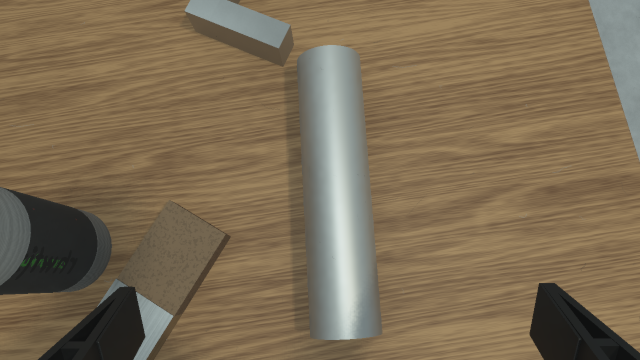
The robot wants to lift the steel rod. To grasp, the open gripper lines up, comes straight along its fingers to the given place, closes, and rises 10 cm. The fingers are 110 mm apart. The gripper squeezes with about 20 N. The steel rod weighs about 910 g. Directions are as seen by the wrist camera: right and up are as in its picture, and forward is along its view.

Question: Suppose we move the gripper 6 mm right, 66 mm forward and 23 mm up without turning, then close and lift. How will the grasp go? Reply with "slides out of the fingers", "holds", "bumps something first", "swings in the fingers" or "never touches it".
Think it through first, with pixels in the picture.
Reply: Open fingertips: (214, 213) and (473, 209)
Their height above the table: 44 mm
Way in: clear.
Between the pads: nothing. They close 7 mm short of it.
Answer: never touches it

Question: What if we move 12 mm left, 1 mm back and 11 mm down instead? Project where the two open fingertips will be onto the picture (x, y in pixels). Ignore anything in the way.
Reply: (97, 351) and (492, 349)

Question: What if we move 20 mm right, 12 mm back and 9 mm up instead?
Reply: (202, 292) and (636, 288)

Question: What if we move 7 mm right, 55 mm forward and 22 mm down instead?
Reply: (211, 327) and (487, 325)
